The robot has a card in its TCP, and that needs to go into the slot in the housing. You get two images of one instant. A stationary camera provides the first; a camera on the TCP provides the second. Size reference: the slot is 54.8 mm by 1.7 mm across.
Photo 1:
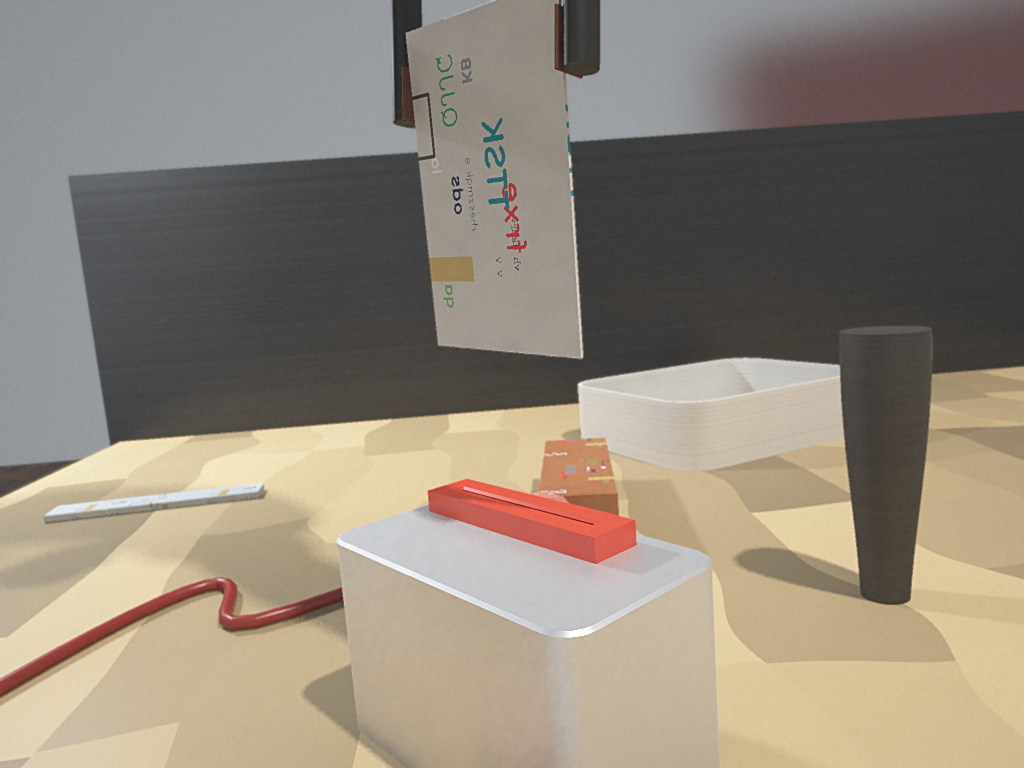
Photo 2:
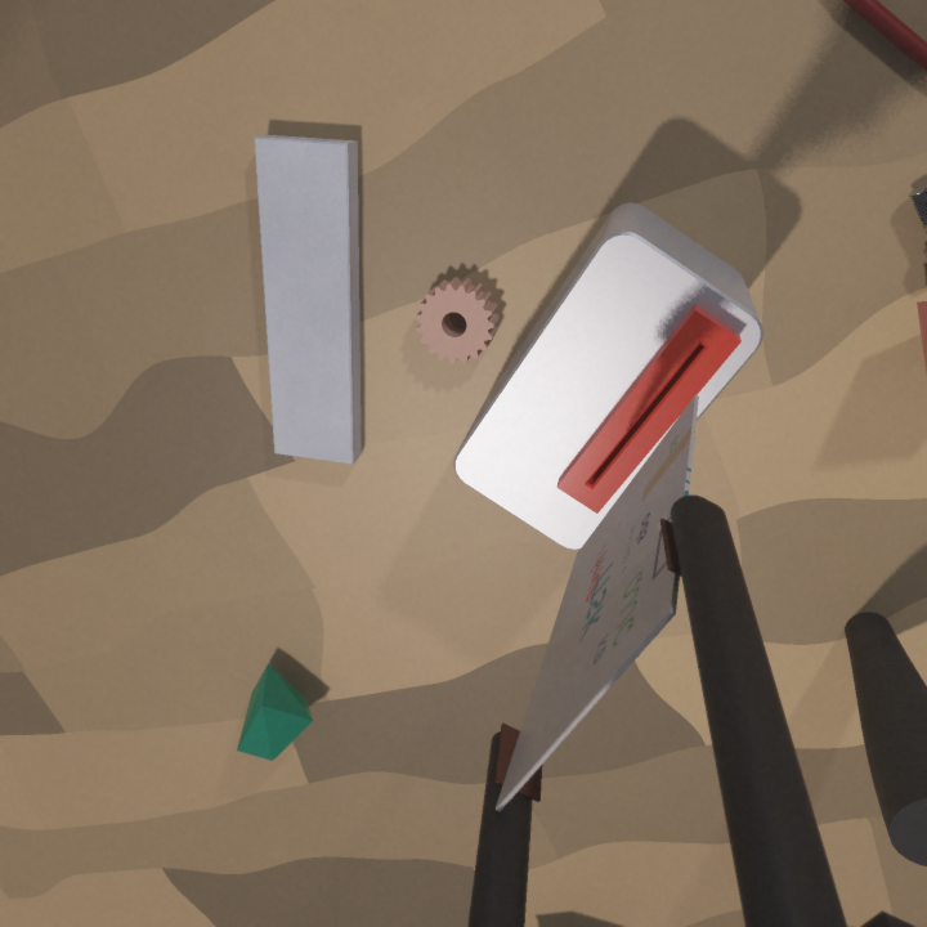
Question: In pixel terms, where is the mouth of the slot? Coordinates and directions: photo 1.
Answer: (521, 503)

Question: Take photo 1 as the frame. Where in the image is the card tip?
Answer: (504, 351)

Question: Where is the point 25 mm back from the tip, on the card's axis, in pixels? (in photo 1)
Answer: (496, 258)

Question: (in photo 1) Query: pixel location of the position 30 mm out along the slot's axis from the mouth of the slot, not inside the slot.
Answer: (513, 398)

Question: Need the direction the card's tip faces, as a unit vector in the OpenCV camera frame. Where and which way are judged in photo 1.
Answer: [0.08, 0.97, 0.22]

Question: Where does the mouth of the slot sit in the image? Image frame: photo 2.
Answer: (643, 419)

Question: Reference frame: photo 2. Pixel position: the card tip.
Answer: (633, 480)

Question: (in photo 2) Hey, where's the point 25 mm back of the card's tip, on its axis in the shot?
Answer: (621, 530)

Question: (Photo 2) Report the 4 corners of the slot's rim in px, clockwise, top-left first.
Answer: (698, 346), (703, 349), (593, 485), (588, 482)

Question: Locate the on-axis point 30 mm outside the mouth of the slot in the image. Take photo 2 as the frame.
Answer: (640, 461)

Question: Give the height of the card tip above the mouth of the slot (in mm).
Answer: 43.4

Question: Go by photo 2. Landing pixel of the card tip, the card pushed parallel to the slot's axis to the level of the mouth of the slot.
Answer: (638, 415)

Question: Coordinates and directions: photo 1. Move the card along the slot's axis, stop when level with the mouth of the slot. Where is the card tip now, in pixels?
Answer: (515, 505)

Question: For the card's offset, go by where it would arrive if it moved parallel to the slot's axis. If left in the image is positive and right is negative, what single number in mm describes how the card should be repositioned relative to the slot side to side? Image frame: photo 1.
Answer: -1.5 mm

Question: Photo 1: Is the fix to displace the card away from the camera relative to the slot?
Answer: Yes

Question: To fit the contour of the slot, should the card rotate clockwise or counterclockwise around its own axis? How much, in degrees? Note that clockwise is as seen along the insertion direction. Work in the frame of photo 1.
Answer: 4° clockwise

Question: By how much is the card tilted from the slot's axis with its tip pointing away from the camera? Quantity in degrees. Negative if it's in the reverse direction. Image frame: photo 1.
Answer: 4

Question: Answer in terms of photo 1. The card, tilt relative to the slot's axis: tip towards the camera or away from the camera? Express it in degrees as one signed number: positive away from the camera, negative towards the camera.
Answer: 4

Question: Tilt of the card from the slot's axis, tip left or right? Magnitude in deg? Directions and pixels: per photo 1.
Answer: 0°

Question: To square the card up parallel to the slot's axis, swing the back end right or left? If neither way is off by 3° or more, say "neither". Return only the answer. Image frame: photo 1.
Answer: neither
